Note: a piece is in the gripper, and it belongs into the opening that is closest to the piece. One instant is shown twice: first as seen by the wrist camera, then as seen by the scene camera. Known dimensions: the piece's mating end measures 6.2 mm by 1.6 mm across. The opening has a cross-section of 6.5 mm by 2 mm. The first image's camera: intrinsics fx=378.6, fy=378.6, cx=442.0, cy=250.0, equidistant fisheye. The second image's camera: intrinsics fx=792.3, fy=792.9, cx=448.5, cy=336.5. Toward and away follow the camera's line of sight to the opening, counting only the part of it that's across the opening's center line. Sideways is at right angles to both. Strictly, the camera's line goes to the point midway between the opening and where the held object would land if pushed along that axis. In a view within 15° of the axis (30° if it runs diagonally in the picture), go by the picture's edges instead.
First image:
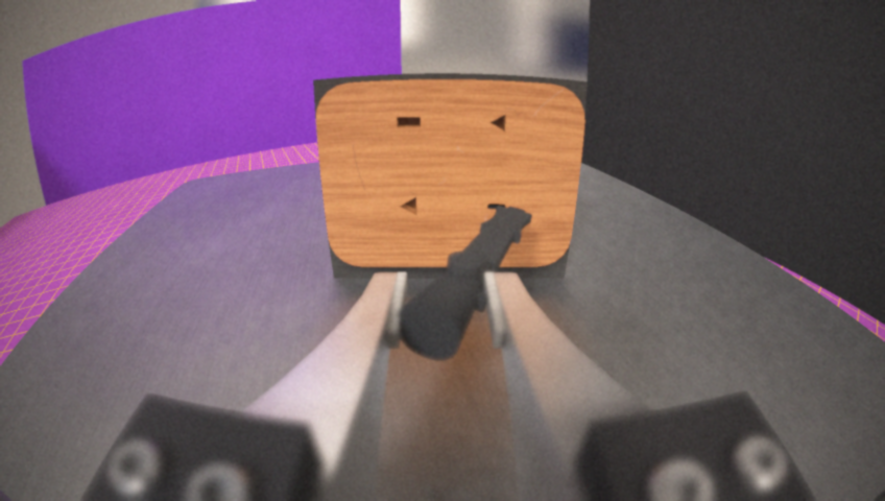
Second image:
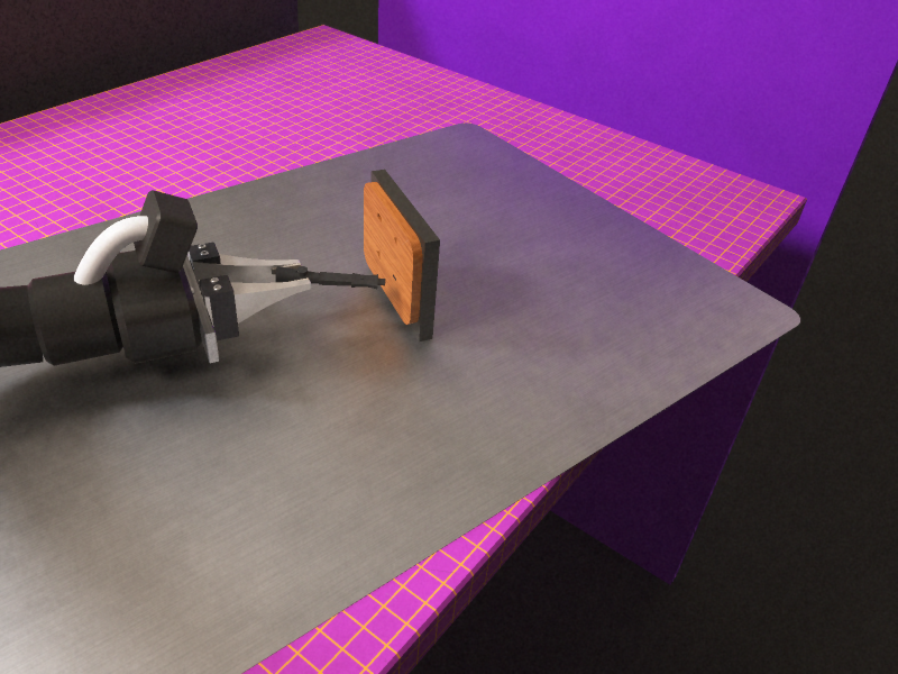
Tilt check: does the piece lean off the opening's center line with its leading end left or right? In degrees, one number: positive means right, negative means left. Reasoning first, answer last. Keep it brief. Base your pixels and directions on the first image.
Leading end at (516, 210)
50 mm back along its center line: (466, 279)
If it were straight, that would be at (557, 292)
The difference has a component of 78.8 px left
At about 4.73 px/mm, that's 78.8 / 4.73 = 16.7 mm
Its back end leans asin(16.7 / 50) = 20° that way, so its leading end points right
=> 20
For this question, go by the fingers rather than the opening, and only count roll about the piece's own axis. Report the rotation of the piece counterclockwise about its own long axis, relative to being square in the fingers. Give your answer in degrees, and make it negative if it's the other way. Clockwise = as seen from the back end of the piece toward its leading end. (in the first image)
-6
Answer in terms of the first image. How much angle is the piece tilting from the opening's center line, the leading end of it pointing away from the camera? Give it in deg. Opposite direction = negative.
12
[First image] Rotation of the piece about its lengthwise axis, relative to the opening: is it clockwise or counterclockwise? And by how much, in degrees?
6° clockwise
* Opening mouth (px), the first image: (496, 206)
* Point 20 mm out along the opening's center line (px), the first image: (505, 228)
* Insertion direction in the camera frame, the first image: [0.00, -0.44, 0.90]
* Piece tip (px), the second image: (385, 282)
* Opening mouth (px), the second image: (394, 277)
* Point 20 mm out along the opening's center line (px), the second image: (365, 283)
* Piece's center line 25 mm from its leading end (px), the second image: (346, 279)
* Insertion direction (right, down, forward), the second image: [0.91, -0.21, 0.36]
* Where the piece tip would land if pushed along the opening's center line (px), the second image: (397, 279)
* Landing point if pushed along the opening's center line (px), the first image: (512, 201)
